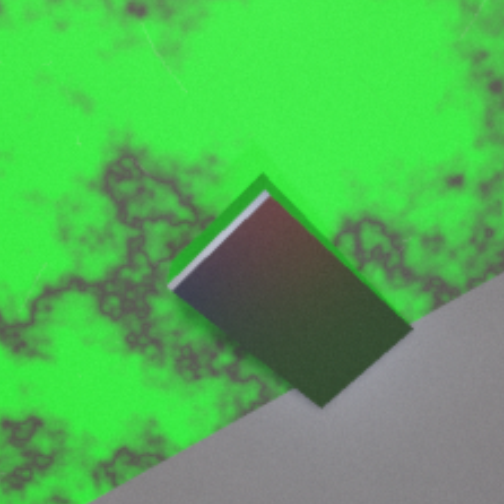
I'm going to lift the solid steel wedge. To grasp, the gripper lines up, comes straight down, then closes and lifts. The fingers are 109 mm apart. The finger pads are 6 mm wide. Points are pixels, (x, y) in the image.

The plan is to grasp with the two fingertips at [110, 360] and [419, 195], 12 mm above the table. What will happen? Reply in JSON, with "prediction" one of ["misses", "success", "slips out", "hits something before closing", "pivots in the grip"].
{"prediction": "success"}
